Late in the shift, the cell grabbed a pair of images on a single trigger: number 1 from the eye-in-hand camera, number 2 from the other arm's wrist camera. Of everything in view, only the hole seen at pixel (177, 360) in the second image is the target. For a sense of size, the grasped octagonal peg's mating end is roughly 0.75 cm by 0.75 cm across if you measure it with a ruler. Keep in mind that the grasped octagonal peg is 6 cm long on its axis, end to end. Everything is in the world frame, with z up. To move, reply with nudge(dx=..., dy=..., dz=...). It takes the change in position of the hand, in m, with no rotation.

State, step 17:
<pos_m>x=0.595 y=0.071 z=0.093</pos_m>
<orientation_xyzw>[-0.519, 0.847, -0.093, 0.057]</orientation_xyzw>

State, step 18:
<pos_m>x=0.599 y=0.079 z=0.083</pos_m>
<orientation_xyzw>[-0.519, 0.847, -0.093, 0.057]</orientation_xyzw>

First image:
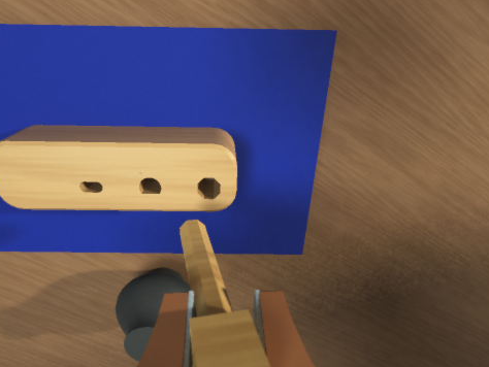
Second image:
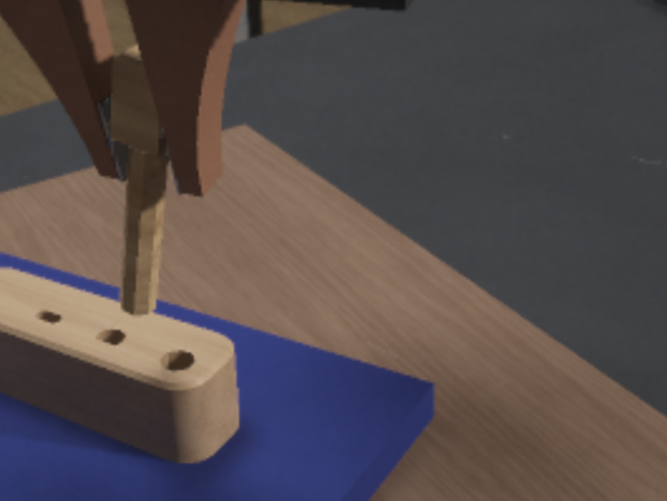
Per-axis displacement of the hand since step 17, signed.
x=0.004 y=0.008 z=-0.010

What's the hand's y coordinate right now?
0.079 m

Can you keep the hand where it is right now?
nudge(dx=0.000, dy=0.000, dz=0.000)

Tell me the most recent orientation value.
[-0.519, 0.847, -0.093, 0.057]

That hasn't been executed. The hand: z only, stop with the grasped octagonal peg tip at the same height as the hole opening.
nudge(dx=0.000, dy=0.000, dz=-0.018)
